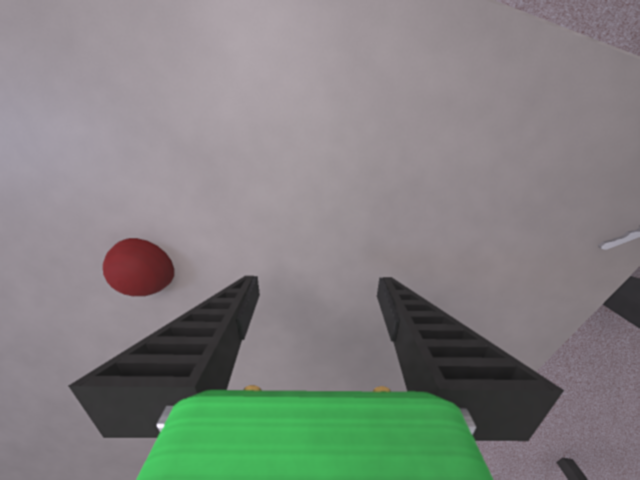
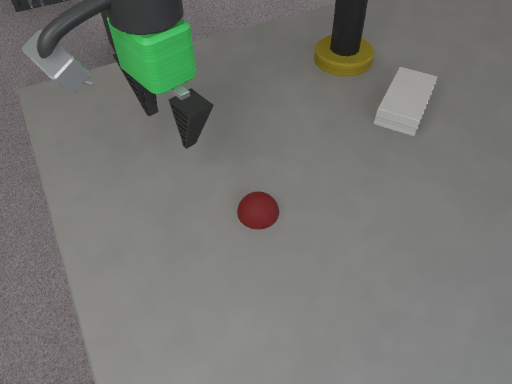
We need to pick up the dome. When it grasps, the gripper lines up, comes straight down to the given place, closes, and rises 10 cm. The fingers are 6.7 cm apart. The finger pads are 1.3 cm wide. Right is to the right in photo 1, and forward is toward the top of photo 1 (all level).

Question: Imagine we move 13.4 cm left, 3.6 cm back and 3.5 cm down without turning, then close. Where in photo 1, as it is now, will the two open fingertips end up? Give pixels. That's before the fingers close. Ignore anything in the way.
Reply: (98, 296) and (186, 297)

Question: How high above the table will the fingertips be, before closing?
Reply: 1.0 cm

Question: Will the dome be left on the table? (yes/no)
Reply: yes

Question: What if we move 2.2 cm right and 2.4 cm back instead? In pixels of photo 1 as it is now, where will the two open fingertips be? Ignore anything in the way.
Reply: (300, 317) and (410, 319)

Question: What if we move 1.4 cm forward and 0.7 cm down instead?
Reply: (259, 257) and (377, 259)

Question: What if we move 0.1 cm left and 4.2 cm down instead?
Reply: (271, 250) and (364, 251)

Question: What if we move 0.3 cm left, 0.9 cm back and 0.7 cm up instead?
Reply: (251, 306) and (372, 307)

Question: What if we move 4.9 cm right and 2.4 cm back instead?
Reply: (343, 318) and (454, 319)

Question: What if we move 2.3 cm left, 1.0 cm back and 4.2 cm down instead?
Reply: (242, 262) and (333, 263)

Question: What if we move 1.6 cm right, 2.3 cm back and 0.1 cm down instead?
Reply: (290, 315) and (400, 316)
